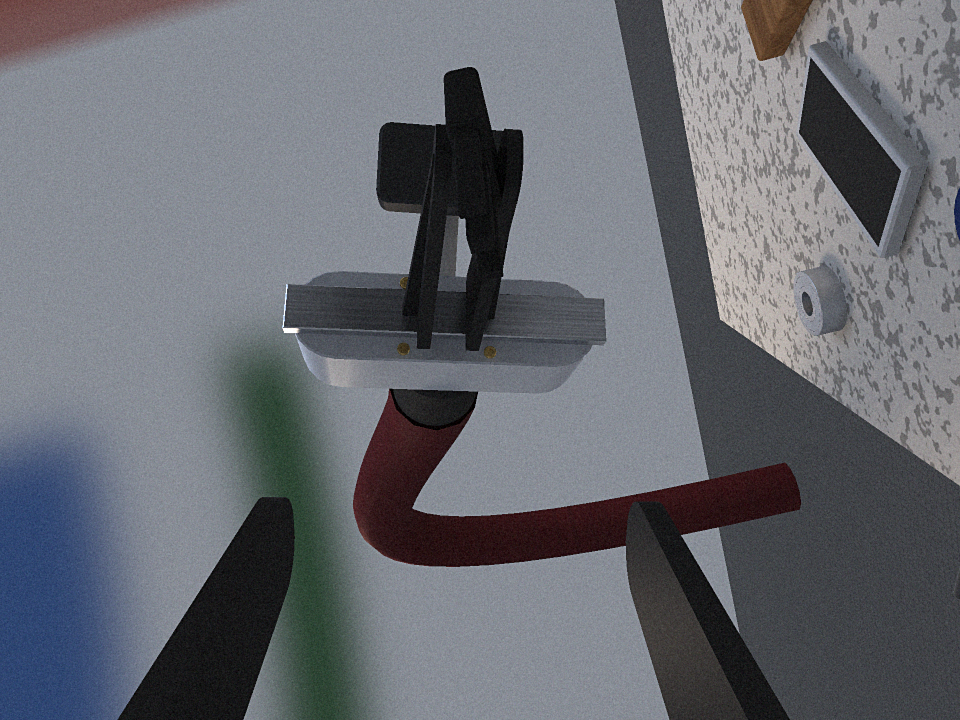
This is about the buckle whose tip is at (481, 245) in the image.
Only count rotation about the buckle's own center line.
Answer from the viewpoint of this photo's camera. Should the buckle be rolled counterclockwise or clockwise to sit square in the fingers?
clockwise
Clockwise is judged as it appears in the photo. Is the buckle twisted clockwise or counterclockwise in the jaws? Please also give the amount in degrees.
counterclockwise, 18°
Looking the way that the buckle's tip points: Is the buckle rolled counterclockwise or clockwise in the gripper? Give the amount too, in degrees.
clockwise, 18°
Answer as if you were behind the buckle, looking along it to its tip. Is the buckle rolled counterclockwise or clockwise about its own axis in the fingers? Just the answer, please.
clockwise
